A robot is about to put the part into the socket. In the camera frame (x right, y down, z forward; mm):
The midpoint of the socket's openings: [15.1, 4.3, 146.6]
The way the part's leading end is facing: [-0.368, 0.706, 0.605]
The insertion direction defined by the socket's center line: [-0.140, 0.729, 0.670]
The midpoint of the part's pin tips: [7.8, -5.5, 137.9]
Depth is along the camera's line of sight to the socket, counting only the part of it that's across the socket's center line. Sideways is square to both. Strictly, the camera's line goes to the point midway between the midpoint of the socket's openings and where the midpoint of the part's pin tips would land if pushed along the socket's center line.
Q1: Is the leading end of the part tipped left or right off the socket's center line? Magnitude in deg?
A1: left, 13°

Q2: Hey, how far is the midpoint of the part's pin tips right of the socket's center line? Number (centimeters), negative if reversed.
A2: -0.88

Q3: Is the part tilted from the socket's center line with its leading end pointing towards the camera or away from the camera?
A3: towards
